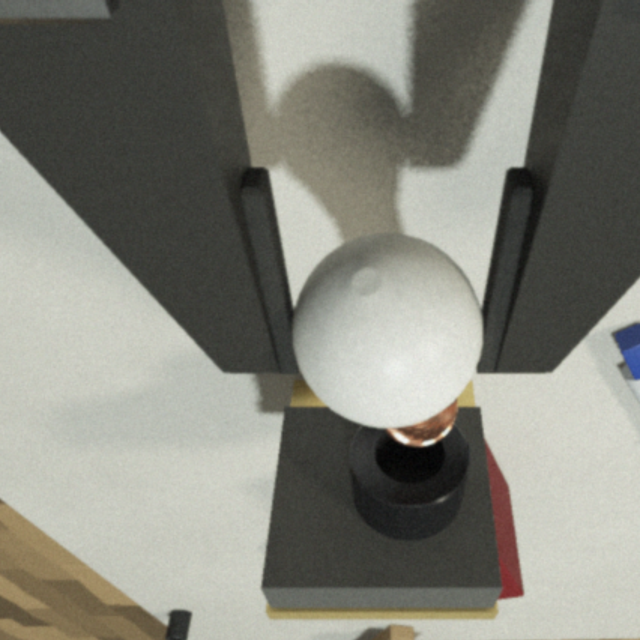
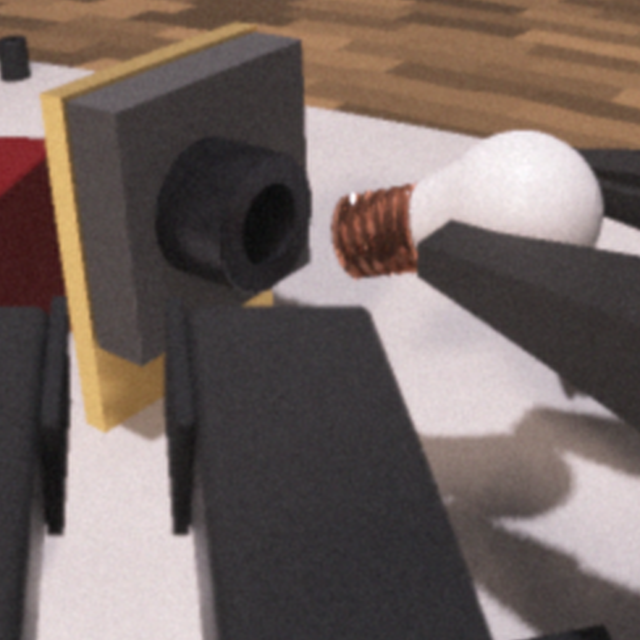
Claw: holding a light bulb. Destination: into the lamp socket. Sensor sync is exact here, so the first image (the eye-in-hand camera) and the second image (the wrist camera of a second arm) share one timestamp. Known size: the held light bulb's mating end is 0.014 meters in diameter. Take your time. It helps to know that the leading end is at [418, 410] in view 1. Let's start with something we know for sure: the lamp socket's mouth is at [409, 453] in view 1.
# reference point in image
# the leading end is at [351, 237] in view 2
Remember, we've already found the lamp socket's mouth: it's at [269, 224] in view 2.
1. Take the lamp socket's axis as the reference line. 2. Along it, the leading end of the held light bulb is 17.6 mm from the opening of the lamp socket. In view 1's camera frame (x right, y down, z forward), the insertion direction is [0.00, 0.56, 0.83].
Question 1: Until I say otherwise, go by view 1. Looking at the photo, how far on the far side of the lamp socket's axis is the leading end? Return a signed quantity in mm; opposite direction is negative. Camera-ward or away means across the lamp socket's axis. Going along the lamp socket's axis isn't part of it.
-3
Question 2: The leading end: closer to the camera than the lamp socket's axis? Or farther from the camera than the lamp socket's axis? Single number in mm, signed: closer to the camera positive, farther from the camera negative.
3
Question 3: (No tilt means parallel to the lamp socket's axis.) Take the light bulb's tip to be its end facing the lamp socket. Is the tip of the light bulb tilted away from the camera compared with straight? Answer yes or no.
yes
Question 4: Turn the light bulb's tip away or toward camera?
toward
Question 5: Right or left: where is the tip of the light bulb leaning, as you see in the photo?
right
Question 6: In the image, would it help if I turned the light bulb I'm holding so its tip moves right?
No
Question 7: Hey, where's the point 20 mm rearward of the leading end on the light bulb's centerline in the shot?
[399, 363]
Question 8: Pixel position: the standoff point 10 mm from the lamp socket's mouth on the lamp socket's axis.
[411, 423]
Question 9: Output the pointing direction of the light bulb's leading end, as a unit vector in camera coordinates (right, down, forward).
[0.19, 0.26, 0.95]
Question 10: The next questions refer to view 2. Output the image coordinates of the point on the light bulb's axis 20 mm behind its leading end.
[466, 220]
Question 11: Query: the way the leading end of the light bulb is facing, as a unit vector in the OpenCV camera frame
[-0.78, 0.10, 0.62]
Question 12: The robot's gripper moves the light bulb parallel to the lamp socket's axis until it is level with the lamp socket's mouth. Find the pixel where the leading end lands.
[265, 212]
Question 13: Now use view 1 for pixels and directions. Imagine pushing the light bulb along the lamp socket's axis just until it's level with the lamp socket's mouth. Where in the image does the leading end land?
[414, 464]
